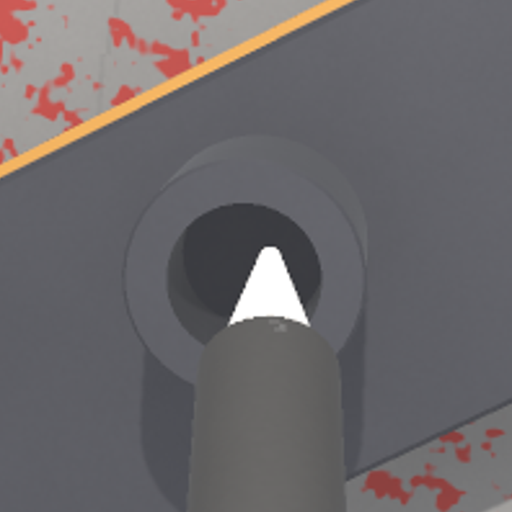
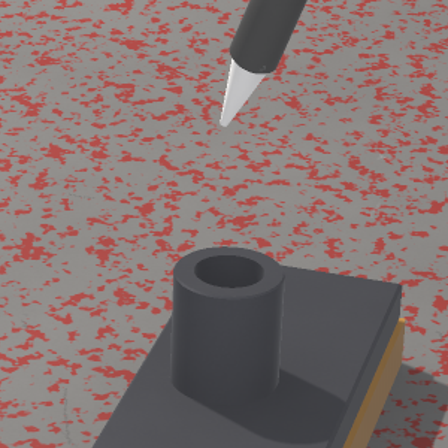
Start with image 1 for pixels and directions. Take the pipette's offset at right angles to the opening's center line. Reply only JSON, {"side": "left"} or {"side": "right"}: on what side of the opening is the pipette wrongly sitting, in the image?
{"side": "right"}
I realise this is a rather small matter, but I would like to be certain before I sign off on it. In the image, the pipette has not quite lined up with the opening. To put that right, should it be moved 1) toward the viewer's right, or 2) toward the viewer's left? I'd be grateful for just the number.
2
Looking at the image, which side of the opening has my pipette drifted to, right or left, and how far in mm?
Right, 4.3 mm
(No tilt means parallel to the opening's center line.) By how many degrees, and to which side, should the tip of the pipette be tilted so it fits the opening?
2.4° to the right
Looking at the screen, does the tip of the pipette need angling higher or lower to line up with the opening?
Lower
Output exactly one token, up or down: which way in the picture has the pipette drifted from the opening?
up
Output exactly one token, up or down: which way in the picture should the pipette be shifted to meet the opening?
down
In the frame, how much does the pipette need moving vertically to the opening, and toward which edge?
7.3 mm, toward the bottom edge
